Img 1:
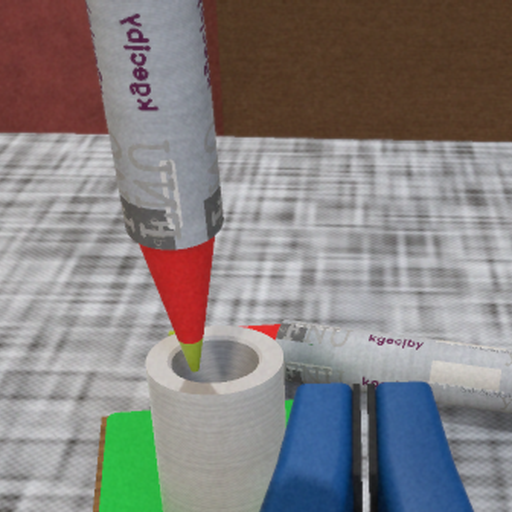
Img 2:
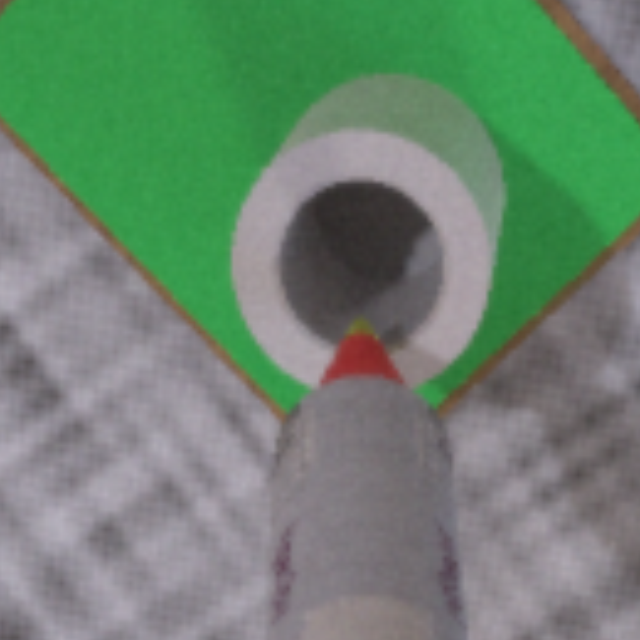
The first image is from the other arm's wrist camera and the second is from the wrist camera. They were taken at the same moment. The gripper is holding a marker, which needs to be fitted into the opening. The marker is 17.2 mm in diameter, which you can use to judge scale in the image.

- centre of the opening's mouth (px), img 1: (215, 358)
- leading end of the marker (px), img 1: (194, 369)
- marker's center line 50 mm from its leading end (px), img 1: (163, 139)
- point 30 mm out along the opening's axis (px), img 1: (204, 219)
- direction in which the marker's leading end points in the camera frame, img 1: [-0.02, 0.73, 0.69]
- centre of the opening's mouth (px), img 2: (360, 268)
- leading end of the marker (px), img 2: (360, 325)
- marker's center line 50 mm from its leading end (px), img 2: (364, 535)
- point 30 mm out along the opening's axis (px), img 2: (333, 335)
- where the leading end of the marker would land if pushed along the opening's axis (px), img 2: (360, 324)
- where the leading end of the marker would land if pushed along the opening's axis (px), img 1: (195, 370)
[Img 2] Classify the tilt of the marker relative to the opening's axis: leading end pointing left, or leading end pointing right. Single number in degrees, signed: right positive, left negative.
-5
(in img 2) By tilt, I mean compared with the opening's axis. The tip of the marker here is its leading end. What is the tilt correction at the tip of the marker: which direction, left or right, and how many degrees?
Right, 5°
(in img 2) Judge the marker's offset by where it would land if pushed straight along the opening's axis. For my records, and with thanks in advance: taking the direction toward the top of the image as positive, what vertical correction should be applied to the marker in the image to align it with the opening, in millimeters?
+5.9 mm
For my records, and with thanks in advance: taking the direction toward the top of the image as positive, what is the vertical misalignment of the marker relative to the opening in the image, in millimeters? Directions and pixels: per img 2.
-5.9 mm
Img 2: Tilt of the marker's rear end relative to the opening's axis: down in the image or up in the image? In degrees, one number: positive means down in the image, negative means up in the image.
8
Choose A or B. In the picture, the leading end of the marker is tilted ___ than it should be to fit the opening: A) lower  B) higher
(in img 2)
B
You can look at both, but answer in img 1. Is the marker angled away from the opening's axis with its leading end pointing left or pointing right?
right
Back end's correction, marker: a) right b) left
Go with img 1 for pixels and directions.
a
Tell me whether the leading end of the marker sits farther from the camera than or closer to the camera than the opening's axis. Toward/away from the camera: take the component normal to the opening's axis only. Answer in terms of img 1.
closer
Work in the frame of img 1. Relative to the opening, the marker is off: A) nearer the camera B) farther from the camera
A
